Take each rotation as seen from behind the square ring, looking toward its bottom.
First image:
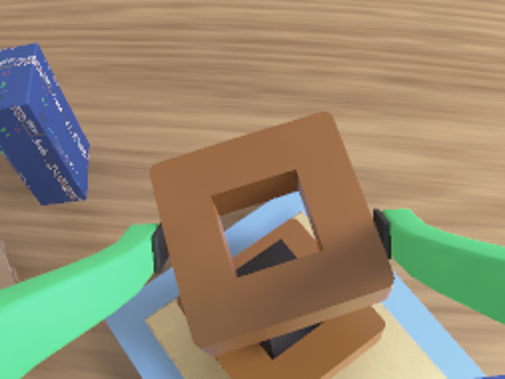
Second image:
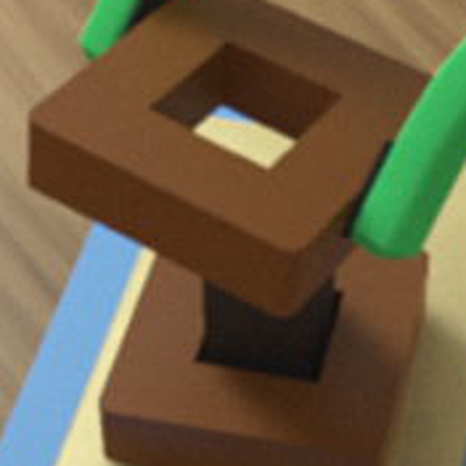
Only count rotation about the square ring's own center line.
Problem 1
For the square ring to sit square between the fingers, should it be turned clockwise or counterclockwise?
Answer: clockwise
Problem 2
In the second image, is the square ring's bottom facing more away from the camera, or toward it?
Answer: away
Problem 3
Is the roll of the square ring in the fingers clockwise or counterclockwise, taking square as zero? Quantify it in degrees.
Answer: counterclockwise, 14°
